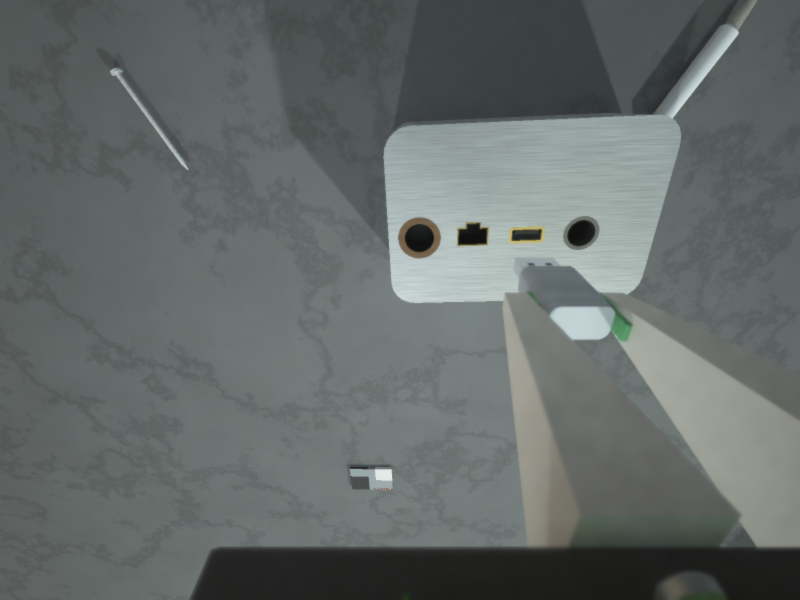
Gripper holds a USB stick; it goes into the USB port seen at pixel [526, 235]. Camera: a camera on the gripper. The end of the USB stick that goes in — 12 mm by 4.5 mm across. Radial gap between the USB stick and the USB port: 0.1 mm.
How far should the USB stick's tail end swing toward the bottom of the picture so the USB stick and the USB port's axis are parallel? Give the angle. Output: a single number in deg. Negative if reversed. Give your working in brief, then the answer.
Tip at (532, 263)
30 mm back along its center line: (570, 311)
If it were straight, that would be at (567, 310)
The difference has a component of 1.5 px toward the bottom of the picture
At about 3.67 px/mm, that's 1.5 / 3.67 = 0.4 mm
Its tail end leans asin(0.4 / 30) = 1° that way, so its tip points toward the top of the picture
=> -1
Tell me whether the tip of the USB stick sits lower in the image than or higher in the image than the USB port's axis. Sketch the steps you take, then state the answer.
Tip at (532, 263), USB port at (526, 235)
Gap along the axis ≈ 40.6 mm
Pushed straight in, it lands at (505, 226)
Its miss has a component of 8.4 px toward the top of the picture
Scale that way ≈ 2.37 px/mm
Offset = 8.4 / 2.37 = 3.5 mm
=> Higher
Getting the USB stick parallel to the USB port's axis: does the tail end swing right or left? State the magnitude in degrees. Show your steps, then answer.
Tip at (532, 263)
30 mm back along its center line: (570, 311)
If it were straight, that would be at (567, 310)
The difference has a component of 3.5 px right
At about 4.14 px/mm, that's 3.5 / 4.14 = 0.8 mm
Its tail end leans asin(0.8 / 30) = 2° that way, so its tip points left
=> Left, 2 degrees
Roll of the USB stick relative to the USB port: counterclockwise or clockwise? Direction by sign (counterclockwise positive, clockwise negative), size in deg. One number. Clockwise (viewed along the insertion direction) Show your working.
Across its tip, its midline runs from (513, 263) to (551, 263)
Matched to the USB port, that would run from (513, 264) to (552, 263)
So it's rolled about 2° clockwise
=> -2
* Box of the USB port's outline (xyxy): [511, 229, 542, 240]
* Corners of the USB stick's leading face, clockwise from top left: (514, 257), (553, 257), (550, 270), (512, 270)
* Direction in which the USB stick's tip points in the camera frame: [0.00, -0.48, 0.88]
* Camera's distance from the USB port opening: 16.4 cm
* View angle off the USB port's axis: 24 degrees
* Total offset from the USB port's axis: 10.0 mm
